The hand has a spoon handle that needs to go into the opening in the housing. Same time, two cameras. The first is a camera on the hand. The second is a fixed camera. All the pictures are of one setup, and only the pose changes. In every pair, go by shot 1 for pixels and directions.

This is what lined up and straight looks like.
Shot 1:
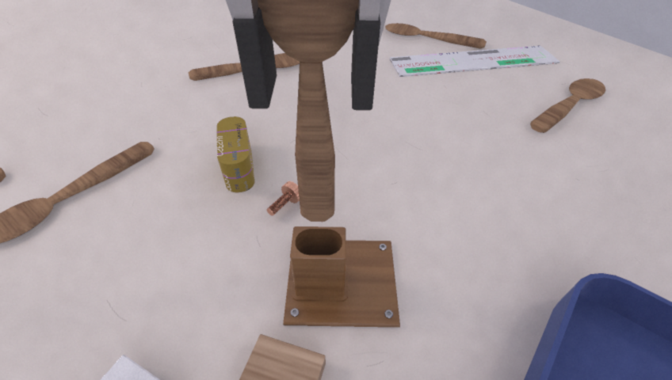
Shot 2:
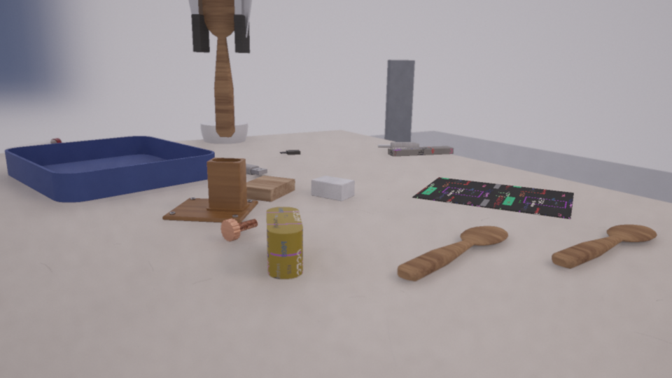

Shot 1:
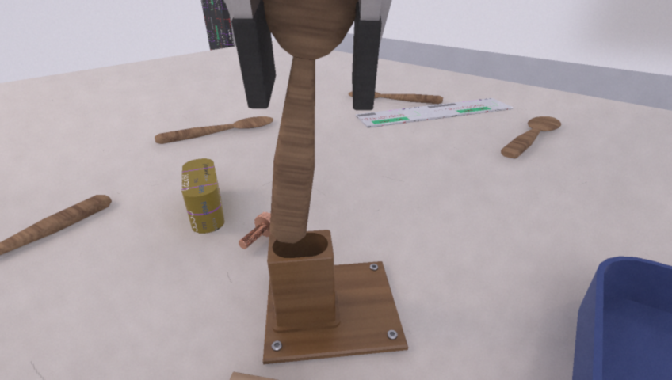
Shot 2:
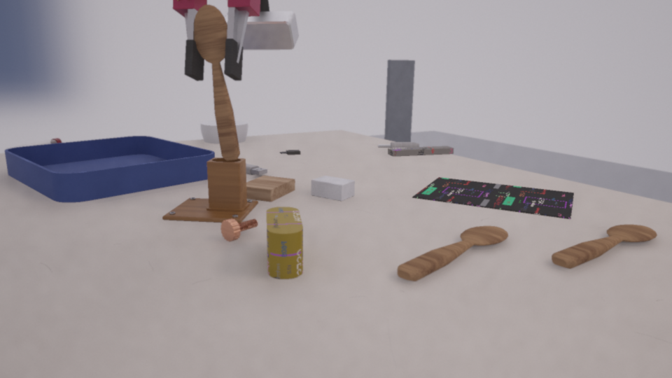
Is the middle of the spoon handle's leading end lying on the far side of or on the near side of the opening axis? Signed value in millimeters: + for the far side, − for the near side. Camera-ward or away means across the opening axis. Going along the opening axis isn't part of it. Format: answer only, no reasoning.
3.6
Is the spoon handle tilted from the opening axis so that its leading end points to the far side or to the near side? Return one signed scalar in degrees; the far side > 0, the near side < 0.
5
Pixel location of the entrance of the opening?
x=300, y=244
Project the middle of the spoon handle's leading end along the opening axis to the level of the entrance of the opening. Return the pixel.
x=287, y=240
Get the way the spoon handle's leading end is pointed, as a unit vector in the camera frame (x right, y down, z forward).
[-0.14, 0.82, 0.56]

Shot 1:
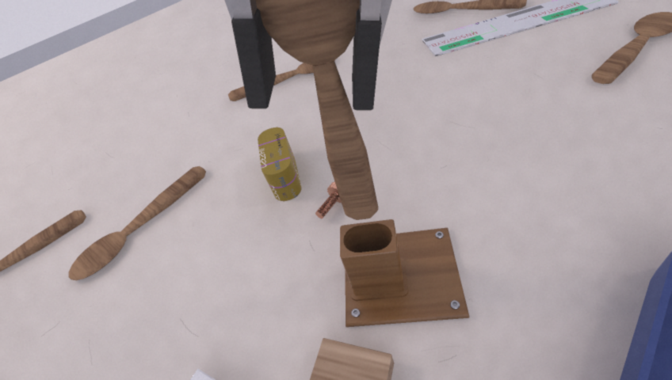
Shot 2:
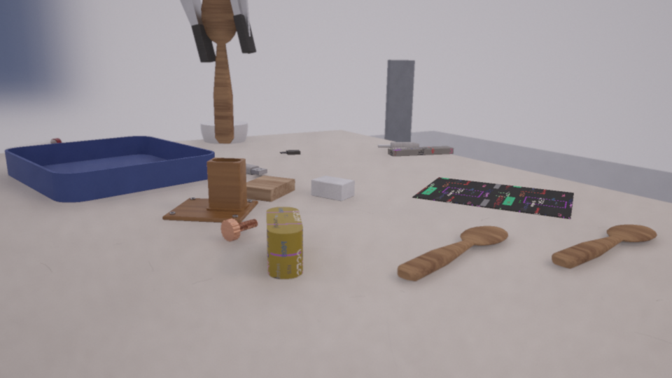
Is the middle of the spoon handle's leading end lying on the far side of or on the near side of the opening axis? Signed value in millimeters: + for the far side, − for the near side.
2.2
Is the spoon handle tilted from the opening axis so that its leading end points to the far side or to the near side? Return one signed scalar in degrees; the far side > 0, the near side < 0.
0
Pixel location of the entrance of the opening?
x=367, y=237
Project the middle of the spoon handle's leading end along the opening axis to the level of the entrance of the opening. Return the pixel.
x=367, y=233
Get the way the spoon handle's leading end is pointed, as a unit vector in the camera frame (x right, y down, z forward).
[0.21, 0.67, 0.71]

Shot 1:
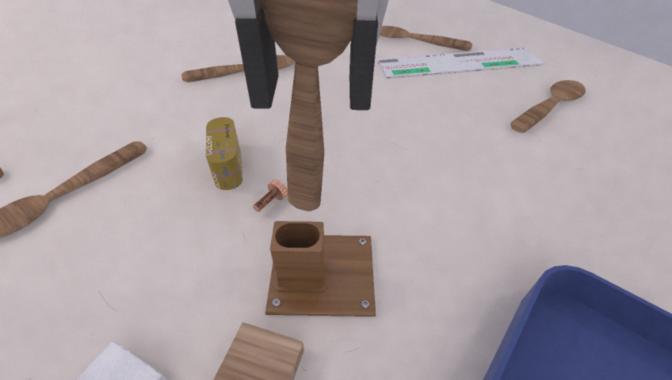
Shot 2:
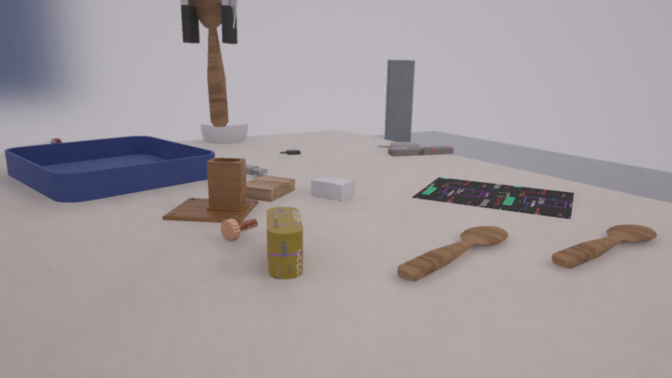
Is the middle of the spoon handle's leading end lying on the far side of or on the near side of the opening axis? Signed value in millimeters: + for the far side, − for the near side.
-3.0
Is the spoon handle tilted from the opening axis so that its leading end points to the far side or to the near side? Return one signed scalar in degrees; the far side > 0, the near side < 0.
6
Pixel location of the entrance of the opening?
x=297, y=235
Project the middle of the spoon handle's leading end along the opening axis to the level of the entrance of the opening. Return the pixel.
x=306, y=239
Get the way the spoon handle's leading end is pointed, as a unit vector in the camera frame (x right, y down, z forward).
[-0.08, 0.61, 0.79]
